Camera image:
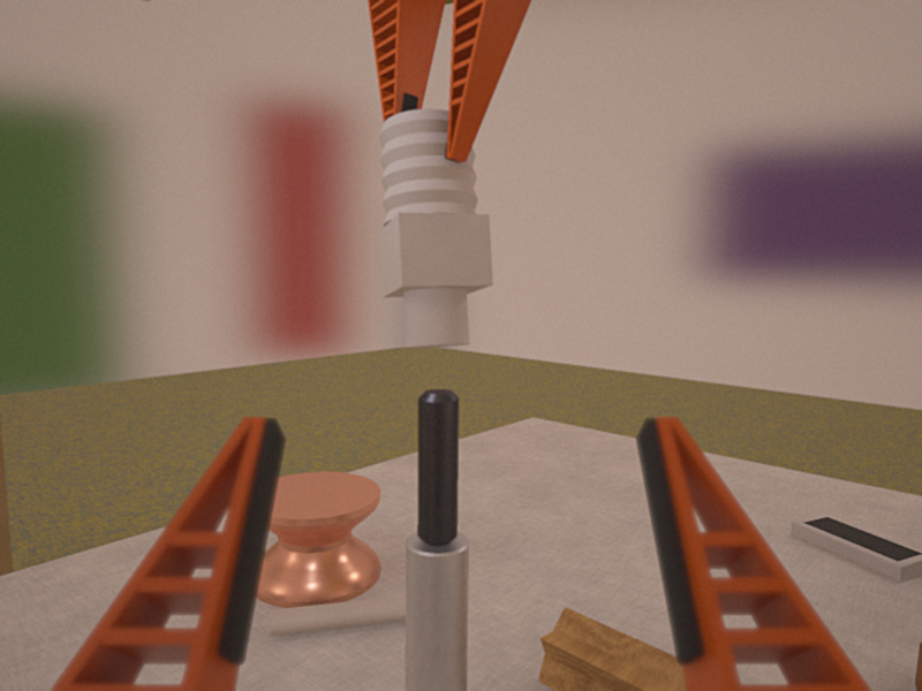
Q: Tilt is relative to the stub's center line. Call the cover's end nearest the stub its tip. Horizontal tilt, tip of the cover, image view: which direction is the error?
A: Right

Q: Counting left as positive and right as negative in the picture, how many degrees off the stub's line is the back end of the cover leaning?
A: 3.5°

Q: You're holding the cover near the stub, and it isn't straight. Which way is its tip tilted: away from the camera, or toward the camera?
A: toward

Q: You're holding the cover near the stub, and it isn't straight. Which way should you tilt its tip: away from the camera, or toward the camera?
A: away

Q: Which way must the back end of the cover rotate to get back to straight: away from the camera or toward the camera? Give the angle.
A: Toward the camera, 8.6°

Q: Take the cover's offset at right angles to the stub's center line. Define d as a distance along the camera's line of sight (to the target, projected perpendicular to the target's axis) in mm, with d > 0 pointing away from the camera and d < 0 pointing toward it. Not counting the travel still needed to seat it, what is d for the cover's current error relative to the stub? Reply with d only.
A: 31.2

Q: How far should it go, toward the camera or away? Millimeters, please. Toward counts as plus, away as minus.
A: +31.2 mm
